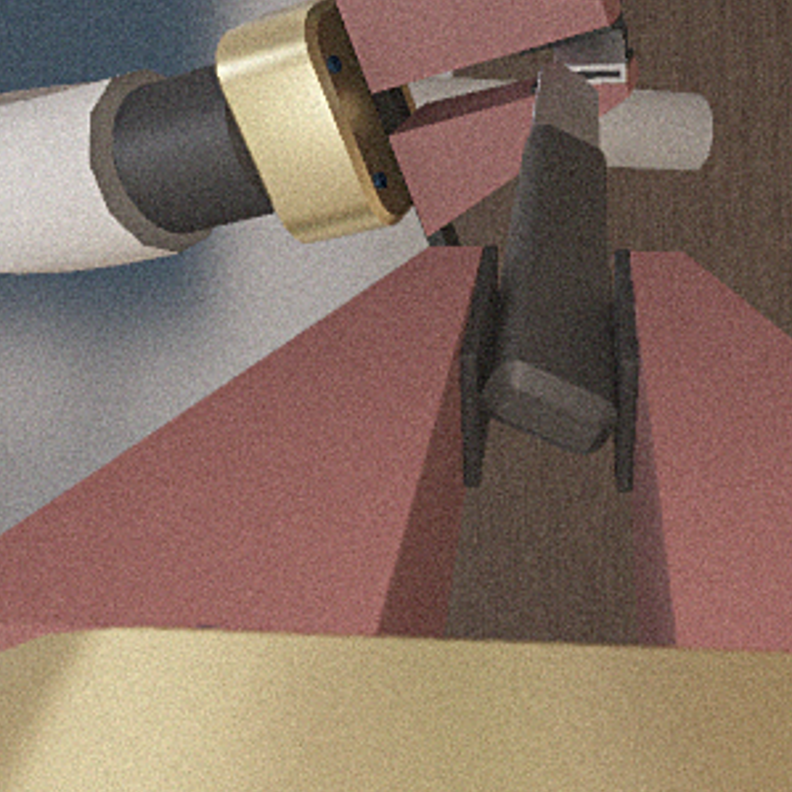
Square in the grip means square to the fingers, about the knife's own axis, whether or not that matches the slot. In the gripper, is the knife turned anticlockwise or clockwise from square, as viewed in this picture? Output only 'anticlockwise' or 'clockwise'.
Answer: clockwise
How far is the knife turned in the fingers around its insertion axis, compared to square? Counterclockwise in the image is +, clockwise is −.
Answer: -26.4°
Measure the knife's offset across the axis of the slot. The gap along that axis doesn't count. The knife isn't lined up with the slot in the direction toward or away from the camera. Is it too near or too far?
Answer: Too near
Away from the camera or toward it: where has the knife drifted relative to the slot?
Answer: Toward it
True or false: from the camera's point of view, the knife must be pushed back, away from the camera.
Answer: True
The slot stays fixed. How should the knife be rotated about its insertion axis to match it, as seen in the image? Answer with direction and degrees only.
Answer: counterclockwise 29.4 degrees
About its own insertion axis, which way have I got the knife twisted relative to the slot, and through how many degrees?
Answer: Clockwise, through 29.4 degrees.
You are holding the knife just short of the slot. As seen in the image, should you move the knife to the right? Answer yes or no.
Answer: Yes
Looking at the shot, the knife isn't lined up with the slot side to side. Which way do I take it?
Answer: Right
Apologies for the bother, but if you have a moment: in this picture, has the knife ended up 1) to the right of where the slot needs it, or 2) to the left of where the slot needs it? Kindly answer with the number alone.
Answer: 2
